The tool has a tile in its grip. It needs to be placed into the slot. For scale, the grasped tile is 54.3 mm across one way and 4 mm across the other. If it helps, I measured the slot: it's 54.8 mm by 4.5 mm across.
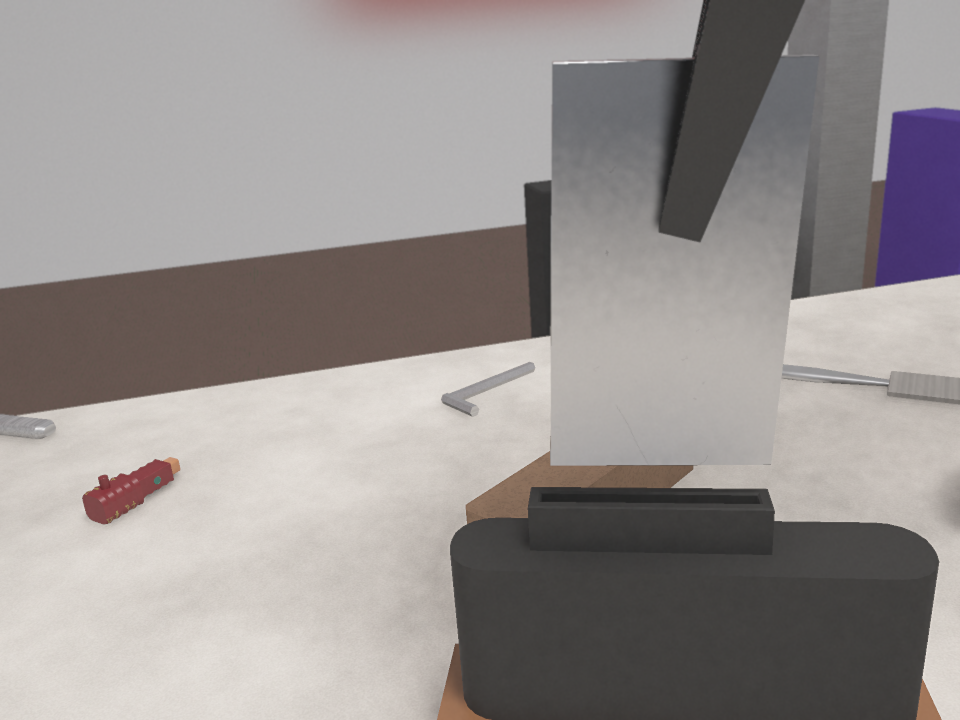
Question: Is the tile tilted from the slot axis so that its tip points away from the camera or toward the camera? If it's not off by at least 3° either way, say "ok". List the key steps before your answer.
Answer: If it were straight, the tile would be seen about 62° from end-on
It's seen about 61° from end-on
Its top leans 62 - 61 = 1° toward the camera, so its tip points away from the camera
=> ok

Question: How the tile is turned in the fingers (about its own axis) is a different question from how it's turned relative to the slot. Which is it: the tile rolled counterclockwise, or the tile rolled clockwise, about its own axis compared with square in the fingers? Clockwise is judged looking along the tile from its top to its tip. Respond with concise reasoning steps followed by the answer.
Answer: Across its tip, its midline runs from (550, 462) to (769, 461)
Square in the fingers, that would run from (551, 453) to (772, 470)
So it's rolled about 9° counterclockwise
=> Counterclockwise

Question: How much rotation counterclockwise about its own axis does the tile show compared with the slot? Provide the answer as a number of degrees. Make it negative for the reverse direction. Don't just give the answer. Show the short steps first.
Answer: Across its tip, its midline runs from (550, 462) to (769, 461)
Matched to the slot, that would run from (550, 457) to (771, 466)
So it's rolled about 5° counterclockwise
=> 5

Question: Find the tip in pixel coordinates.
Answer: (659, 461)

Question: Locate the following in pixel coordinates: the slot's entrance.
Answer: (647, 497)

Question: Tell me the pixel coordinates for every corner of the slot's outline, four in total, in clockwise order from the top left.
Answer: (541, 491), (757, 493), (760, 503), (539, 500)

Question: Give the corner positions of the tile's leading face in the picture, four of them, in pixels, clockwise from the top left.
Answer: (550, 458), (766, 457), (771, 465), (550, 466)

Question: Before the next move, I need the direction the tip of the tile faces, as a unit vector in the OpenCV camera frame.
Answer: [0.03, 0.92, 0.39]

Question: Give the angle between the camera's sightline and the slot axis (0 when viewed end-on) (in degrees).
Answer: 59

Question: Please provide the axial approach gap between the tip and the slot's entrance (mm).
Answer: 10.1

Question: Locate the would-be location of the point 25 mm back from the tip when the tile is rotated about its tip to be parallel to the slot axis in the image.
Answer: (659, 369)

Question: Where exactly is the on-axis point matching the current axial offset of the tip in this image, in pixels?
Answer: (647, 462)

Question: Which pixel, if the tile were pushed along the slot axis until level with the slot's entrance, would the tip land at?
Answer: (658, 496)
